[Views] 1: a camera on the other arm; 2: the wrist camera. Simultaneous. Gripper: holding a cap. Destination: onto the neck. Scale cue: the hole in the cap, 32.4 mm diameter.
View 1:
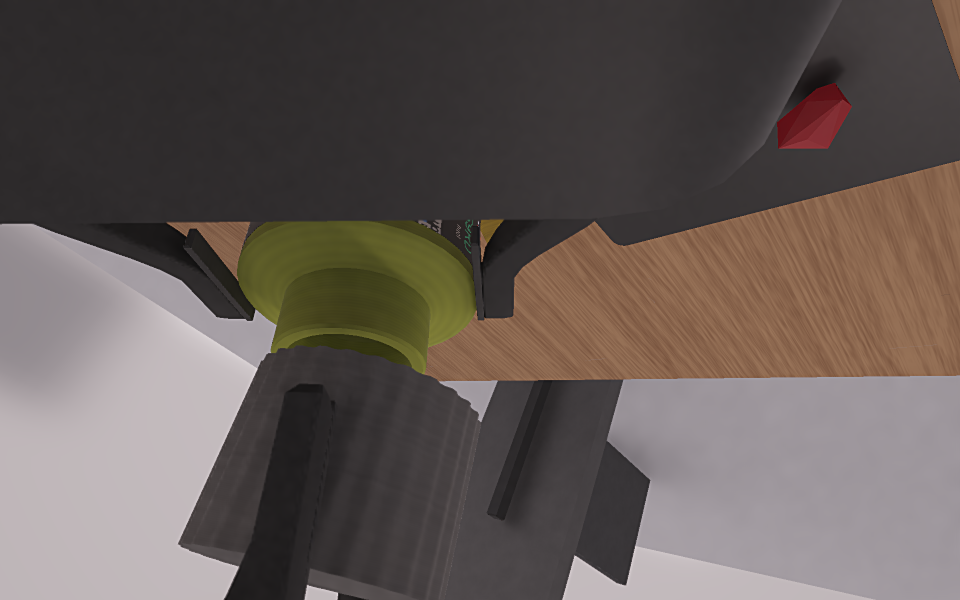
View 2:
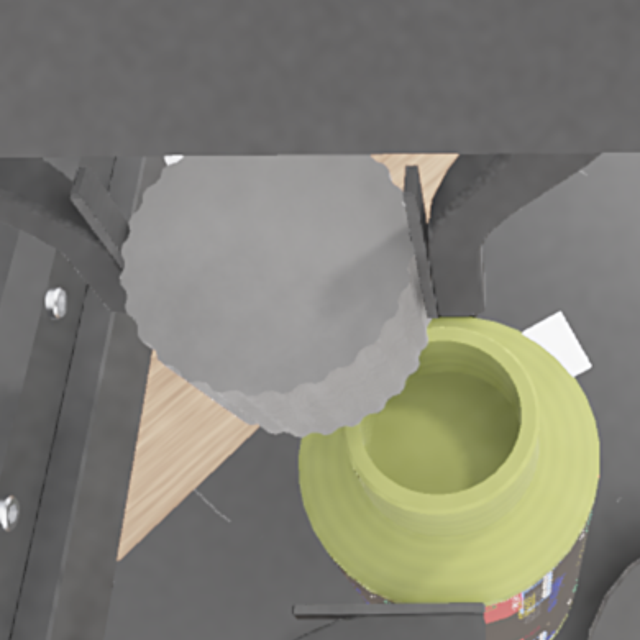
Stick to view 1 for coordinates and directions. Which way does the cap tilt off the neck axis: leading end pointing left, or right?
right
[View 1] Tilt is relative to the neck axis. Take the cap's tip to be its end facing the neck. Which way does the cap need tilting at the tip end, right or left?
Left
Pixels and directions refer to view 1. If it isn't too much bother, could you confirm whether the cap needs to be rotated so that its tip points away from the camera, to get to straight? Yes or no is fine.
Yes
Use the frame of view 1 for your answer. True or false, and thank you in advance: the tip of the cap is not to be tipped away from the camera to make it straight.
False
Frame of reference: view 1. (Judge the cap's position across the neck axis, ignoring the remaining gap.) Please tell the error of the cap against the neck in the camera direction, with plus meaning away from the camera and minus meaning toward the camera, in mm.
-20.4 mm
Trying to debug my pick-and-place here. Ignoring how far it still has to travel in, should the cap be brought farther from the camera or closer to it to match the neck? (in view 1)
Farther
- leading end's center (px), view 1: [371, 401]
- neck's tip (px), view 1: [349, 365]
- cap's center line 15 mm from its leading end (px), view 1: [341, 493]
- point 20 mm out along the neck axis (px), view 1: [333, 461]
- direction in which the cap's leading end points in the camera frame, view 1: [0.20, -0.83, 0.53]
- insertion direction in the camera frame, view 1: [0.02, -0.83, 0.55]
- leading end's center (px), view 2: [310, 314]
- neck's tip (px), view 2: [440, 414]
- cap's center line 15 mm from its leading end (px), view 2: [288, 281]
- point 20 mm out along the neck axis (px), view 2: [428, 361]
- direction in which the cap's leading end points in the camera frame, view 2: [0.05, 0.35, 0.94]
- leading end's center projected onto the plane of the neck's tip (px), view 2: [329, 359]
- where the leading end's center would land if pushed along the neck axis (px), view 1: [382, 318]
